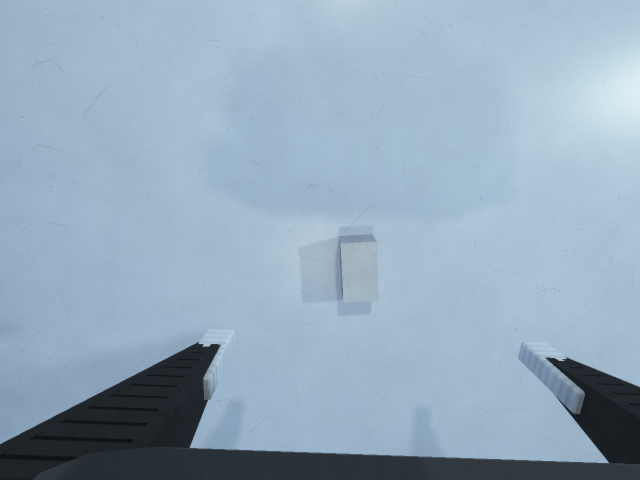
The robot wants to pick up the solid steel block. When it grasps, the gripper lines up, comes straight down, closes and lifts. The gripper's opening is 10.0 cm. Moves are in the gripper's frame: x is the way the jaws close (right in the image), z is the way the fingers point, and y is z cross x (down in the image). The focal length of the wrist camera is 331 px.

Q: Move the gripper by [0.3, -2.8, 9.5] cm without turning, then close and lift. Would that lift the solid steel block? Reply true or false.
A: false
